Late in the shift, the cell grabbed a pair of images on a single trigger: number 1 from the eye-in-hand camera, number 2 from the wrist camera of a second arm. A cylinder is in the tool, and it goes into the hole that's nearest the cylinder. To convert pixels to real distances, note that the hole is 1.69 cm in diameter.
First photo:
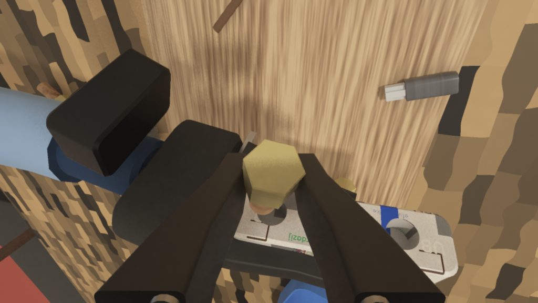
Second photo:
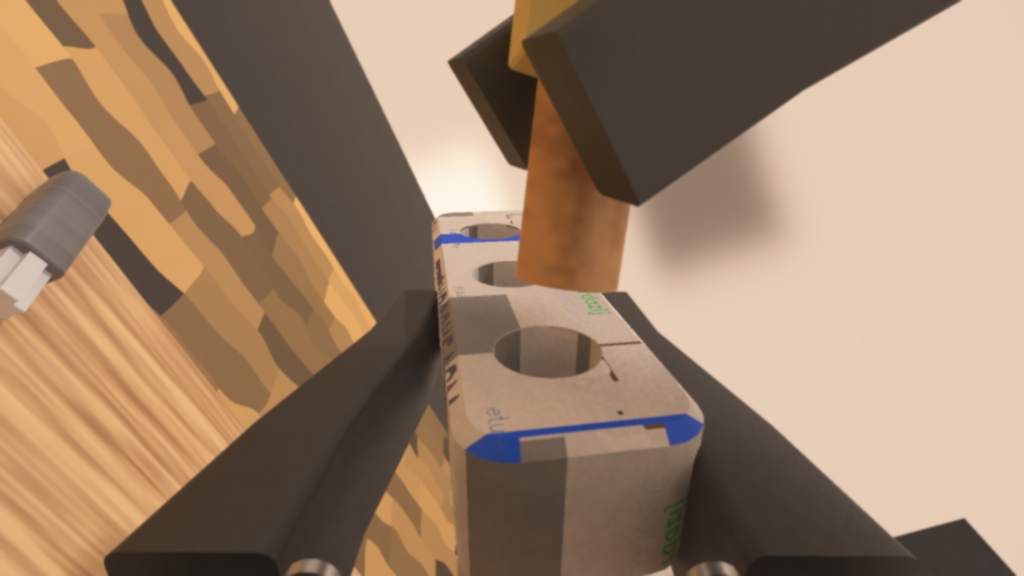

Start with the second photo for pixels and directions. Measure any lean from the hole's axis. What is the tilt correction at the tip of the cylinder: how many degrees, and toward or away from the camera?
12° away from the camera
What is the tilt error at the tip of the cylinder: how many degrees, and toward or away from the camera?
12° toward the camera
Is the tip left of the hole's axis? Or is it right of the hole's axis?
Right
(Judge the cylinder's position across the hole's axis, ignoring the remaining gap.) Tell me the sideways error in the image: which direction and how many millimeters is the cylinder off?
Right, 2.3 mm
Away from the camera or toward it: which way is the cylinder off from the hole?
toward
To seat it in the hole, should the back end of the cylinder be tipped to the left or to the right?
left
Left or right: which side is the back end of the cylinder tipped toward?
Right
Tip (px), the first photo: [262, 201]
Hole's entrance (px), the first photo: [271, 211]
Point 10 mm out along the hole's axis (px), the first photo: [271, 203]
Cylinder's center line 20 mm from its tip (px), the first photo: [266, 188]
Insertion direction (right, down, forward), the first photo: [0.02, 0.59, 0.81]
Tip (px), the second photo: [566, 281]
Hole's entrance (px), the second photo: [547, 349]
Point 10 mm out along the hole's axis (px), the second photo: [549, 289]
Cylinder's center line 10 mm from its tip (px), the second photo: [575, 209]
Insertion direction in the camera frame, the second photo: [-0.01, 0.93, 0.38]
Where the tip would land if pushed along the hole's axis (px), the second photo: [562, 363]
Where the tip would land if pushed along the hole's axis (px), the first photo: [263, 211]
